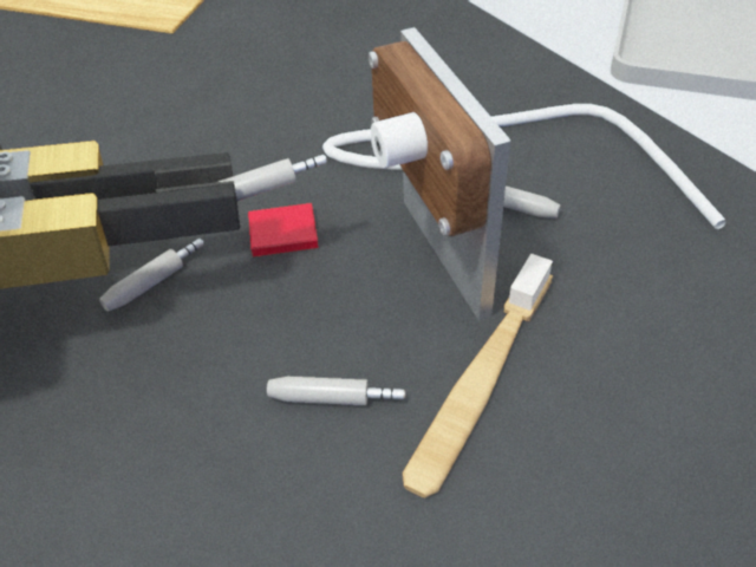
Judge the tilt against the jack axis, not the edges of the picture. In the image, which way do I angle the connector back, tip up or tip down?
Tip down

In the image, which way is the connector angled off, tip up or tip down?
Tip up

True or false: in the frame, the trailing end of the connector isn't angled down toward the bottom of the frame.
False

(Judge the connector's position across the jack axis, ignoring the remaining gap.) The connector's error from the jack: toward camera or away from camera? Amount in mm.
Away from camera, 36.0 mm.

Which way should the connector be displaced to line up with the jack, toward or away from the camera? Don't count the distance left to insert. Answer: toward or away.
toward

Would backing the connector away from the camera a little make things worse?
Yes
